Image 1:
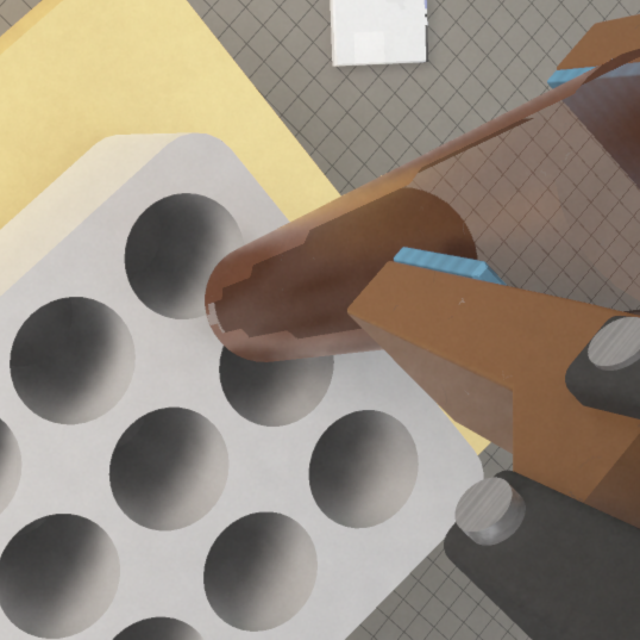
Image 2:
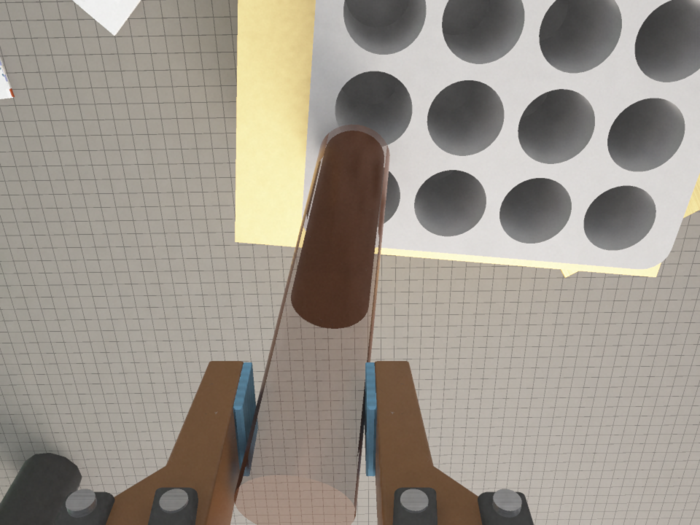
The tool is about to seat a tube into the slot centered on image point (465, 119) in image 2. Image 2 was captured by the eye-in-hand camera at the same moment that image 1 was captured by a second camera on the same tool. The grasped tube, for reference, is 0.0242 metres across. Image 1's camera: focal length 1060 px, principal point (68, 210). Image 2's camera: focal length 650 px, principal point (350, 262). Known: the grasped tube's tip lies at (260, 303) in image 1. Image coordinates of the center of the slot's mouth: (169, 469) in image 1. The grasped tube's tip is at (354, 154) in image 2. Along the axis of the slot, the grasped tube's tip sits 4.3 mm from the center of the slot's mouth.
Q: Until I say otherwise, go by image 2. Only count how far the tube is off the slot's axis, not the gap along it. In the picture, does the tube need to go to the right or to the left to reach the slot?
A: It needs to go to the right.
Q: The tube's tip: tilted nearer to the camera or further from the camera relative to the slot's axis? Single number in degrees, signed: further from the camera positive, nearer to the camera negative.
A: -12
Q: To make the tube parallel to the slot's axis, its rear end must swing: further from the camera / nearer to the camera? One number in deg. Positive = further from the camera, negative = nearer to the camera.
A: -12
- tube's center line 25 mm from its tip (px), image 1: (300, 291)
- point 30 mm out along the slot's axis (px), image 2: (481, 146)
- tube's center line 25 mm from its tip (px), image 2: (347, 197)
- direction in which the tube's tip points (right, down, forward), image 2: [0.10, -0.66, 0.74]
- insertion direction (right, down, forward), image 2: [0.00, -0.47, 0.88]
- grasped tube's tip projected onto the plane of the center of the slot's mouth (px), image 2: (354, 150)
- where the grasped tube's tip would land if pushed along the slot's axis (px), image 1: (252, 299)
